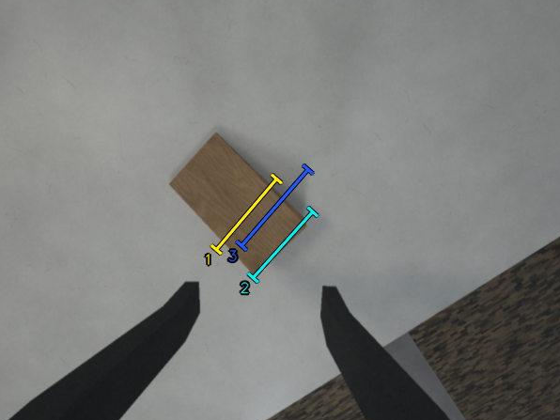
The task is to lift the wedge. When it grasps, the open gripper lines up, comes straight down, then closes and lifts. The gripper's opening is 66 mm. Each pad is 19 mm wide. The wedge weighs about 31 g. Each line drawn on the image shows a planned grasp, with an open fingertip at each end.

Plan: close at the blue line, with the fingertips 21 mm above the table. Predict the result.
The fingers miss it, and close on air.
